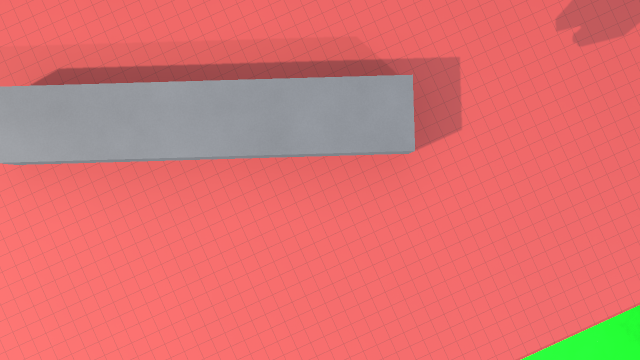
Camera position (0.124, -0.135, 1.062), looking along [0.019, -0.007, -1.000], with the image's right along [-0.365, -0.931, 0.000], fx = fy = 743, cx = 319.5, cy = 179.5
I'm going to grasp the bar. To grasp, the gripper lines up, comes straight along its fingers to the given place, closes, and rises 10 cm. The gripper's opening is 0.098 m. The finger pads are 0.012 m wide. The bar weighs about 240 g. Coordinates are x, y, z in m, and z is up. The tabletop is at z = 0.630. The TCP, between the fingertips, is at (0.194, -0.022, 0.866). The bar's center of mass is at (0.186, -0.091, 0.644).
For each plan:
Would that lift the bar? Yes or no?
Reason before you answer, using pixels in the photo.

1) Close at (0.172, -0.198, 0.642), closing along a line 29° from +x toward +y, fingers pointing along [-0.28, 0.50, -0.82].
Open fingertips: (326, 21) and (460, 130)
Their height above the table: 0.012 m
Way in: clear.
The fingers overlap it by 0.014 m from their tips.
They meet a corner or a slope.
That's too steep for friction to hold.
Answer: No
